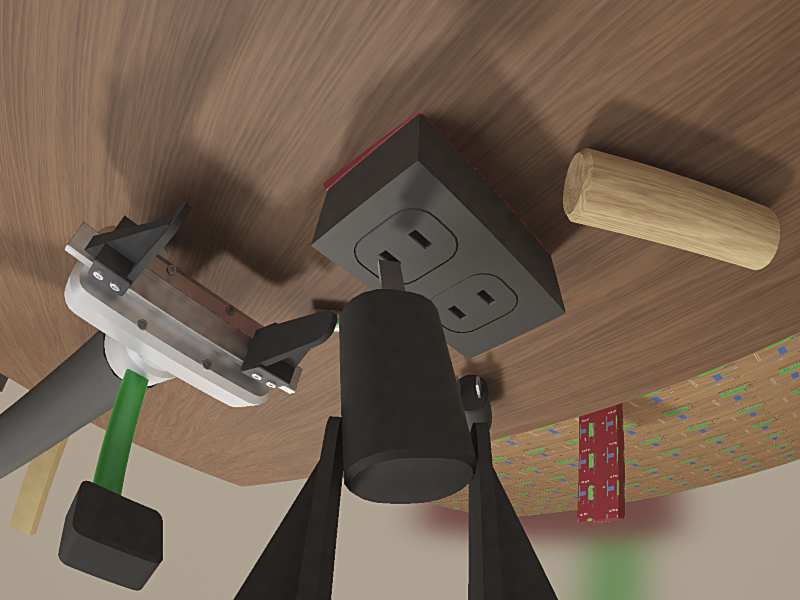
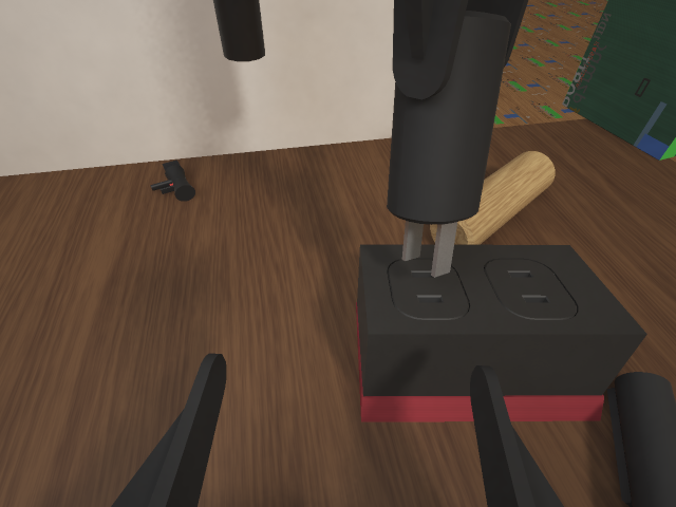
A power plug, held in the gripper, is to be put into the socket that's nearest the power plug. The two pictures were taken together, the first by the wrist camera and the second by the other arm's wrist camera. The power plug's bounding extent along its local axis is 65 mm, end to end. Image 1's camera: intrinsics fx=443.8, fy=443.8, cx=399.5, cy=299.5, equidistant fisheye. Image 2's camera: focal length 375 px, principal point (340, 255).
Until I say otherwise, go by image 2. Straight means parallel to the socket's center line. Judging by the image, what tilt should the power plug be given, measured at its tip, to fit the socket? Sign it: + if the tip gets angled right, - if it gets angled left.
-3°
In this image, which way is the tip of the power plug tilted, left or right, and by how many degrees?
Right, 3 degrees
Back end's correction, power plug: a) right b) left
a
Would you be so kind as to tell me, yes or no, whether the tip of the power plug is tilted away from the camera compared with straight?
No
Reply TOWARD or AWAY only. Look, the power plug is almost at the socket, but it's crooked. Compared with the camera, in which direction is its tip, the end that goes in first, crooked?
TOWARD
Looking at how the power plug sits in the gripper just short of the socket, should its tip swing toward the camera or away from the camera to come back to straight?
Its tip should swing 12° away from the camera.
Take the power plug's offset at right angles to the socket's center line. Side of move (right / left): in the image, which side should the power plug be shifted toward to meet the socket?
Right
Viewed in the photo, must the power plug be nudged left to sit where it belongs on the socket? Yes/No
No
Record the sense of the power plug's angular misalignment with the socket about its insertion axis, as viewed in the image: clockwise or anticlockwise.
anticlockwise
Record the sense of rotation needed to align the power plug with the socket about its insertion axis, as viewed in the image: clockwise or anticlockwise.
clockwise
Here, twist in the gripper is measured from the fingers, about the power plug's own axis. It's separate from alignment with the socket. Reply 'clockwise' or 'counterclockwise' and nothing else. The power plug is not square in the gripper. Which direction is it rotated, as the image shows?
clockwise
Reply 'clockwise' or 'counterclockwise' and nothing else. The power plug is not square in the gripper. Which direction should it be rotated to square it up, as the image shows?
counterclockwise
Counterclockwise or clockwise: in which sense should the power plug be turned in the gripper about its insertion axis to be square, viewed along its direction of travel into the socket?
Counterclockwise
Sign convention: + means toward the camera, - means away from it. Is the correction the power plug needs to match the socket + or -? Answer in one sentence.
The correction is -.
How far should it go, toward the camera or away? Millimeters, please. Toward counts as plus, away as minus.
-5.8 mm
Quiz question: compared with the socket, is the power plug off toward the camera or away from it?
Toward it
